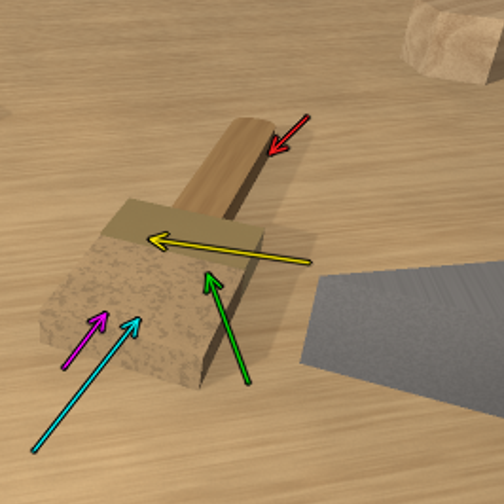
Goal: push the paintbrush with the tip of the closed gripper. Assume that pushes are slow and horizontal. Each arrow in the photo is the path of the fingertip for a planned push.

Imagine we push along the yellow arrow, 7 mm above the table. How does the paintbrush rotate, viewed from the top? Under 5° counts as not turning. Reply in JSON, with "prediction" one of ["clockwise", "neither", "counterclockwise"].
{"prediction": "clockwise"}
